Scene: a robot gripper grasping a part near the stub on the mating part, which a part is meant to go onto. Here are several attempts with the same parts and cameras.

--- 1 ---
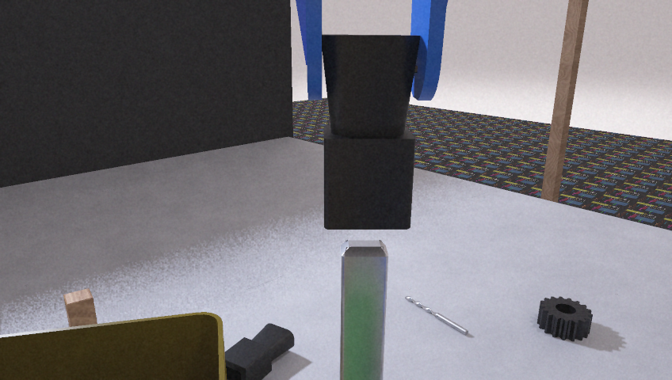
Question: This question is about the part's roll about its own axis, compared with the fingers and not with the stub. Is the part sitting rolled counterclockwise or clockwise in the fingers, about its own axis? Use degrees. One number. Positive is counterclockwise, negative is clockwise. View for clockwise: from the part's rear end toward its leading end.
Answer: 0.0

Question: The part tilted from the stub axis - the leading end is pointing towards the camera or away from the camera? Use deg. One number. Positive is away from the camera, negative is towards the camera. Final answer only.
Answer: 0.0

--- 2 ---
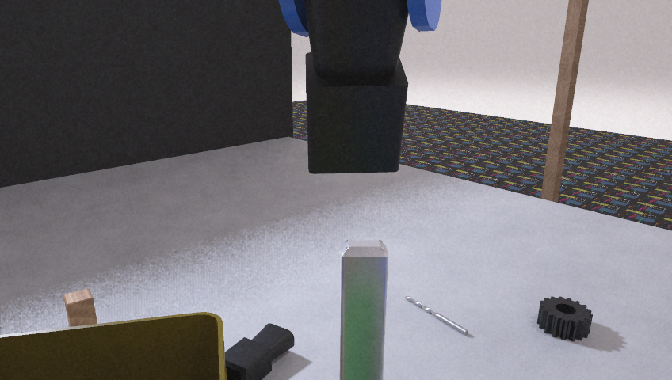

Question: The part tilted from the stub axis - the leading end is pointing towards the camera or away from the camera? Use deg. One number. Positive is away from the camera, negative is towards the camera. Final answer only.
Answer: 21.1

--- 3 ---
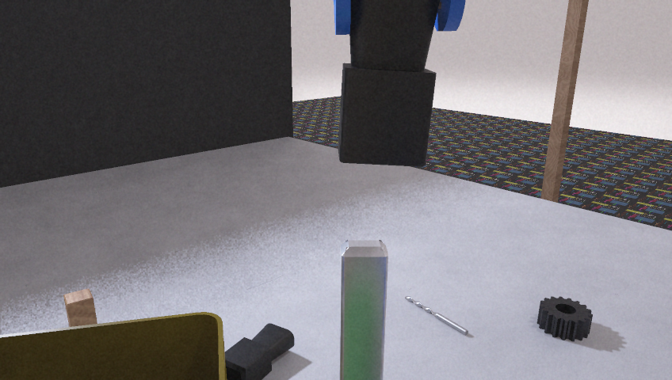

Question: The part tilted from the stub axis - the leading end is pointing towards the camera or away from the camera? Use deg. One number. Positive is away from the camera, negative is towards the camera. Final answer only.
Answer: -0.3

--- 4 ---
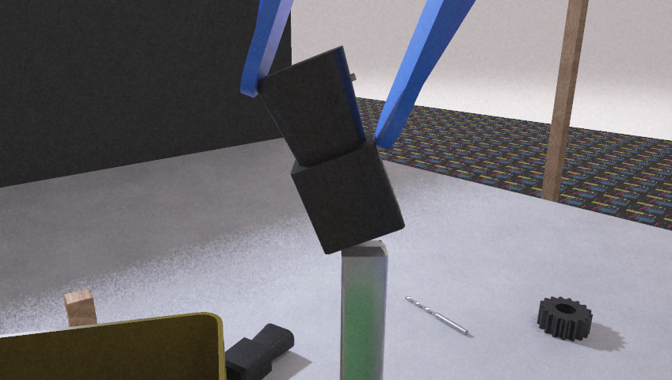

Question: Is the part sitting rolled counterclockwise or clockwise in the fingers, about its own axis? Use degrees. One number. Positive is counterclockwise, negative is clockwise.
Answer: 0.2

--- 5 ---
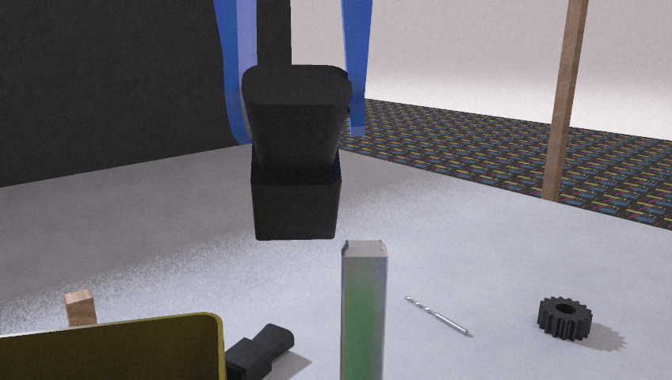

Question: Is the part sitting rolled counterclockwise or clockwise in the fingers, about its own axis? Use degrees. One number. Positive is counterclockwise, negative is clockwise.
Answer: 2.0

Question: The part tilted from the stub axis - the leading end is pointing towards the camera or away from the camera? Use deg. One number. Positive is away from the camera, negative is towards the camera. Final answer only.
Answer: 31.8

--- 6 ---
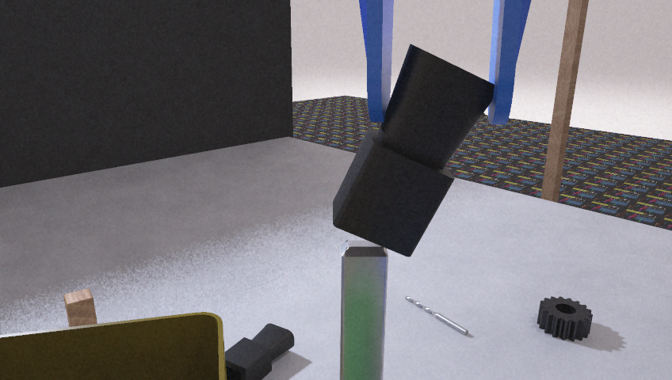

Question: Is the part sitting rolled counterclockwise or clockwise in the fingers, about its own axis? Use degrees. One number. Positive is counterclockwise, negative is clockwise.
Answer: 13.1

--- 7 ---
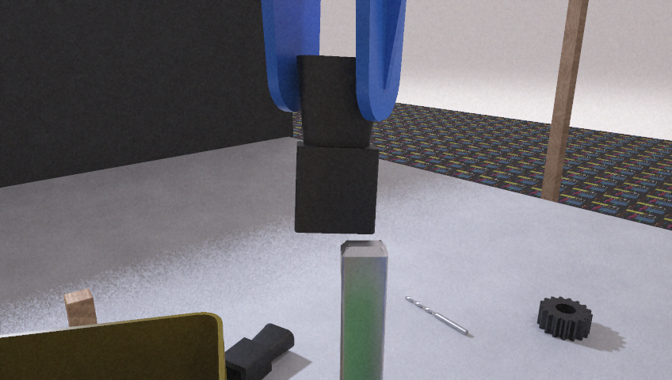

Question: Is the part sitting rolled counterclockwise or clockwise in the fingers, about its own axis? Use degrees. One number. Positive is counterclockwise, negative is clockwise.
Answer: 30.1

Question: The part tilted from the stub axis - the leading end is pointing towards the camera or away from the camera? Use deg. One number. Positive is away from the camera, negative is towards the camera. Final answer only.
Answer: -8.1

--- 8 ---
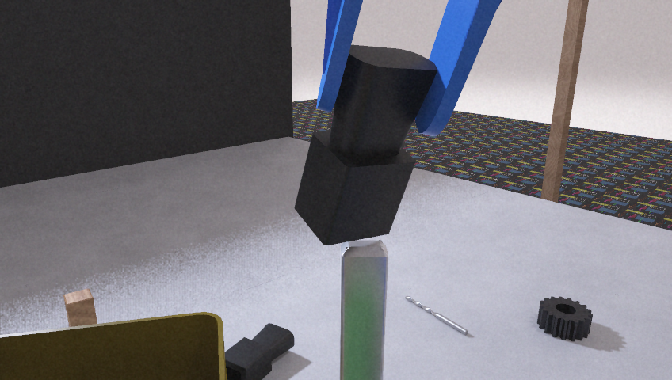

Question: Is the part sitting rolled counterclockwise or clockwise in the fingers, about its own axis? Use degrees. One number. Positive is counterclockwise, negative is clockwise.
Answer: 32.0

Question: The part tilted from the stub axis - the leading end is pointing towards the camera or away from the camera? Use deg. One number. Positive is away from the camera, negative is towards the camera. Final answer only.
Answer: 12.2
